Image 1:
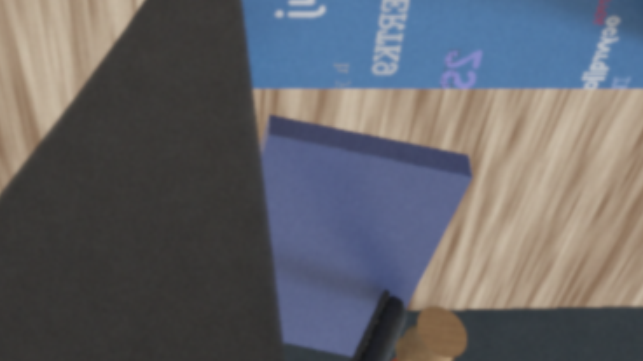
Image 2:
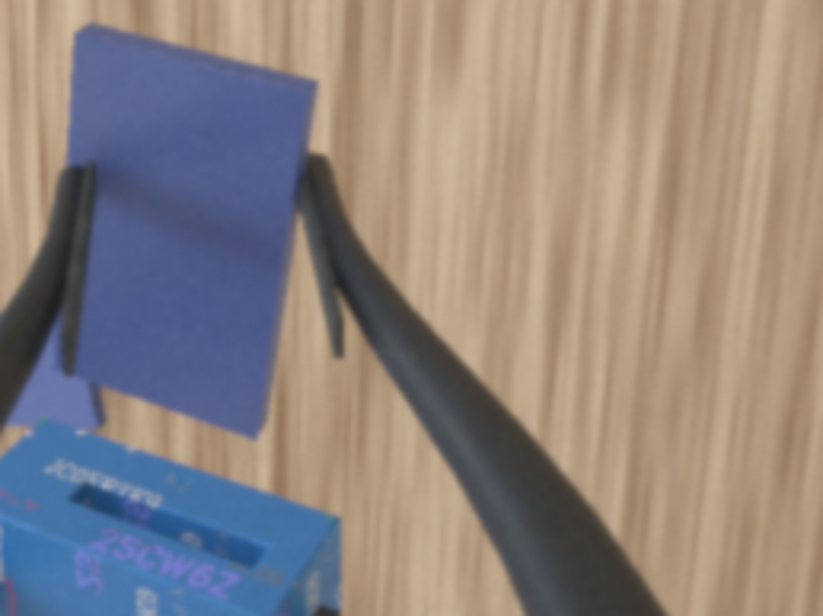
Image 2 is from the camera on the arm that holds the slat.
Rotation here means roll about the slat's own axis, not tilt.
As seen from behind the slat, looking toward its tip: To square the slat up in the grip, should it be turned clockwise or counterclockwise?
Counterclockwise

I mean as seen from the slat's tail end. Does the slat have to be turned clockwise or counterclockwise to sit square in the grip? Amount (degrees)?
Counterclockwise, 24.8°

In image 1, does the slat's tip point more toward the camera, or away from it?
Toward

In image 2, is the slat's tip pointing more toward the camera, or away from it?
Away
